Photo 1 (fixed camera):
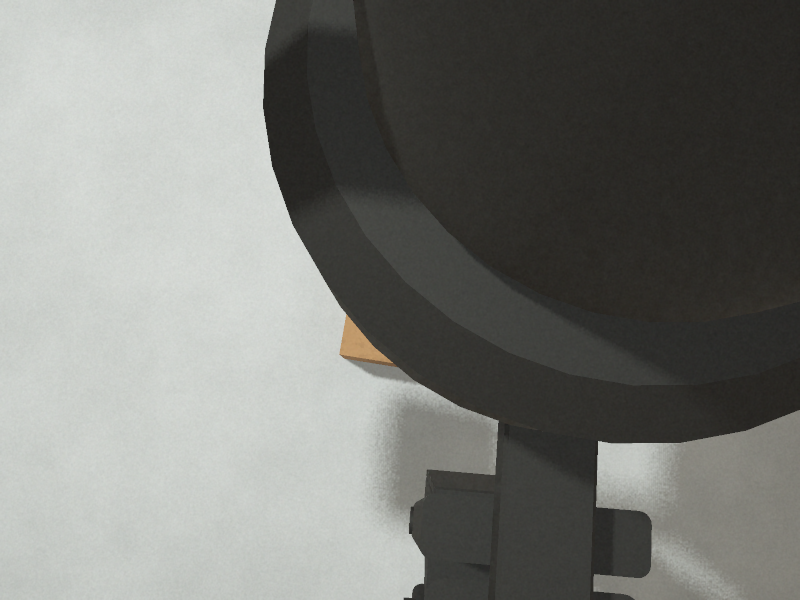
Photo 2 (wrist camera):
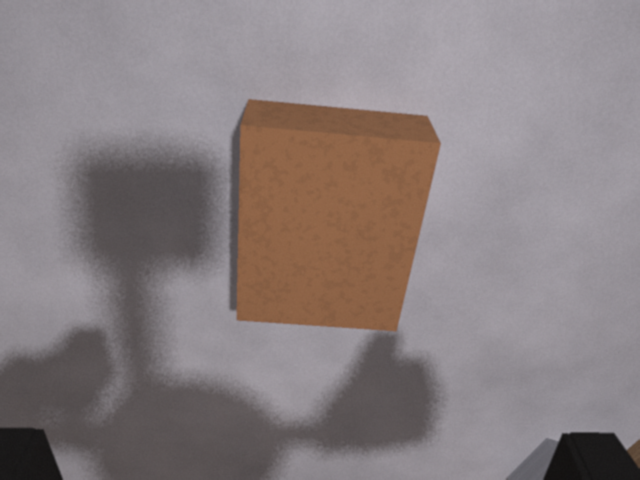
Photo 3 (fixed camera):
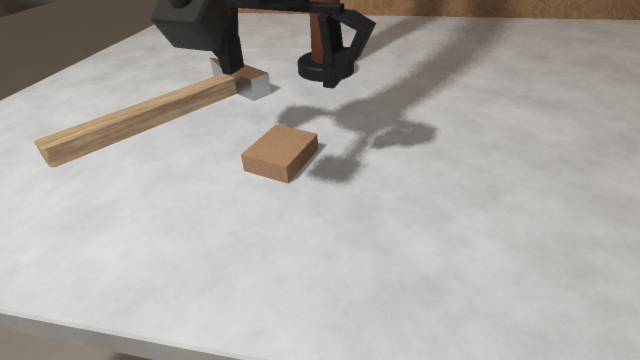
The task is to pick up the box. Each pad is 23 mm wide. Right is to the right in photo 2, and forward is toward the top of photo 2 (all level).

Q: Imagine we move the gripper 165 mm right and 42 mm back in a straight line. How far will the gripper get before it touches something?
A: All the way
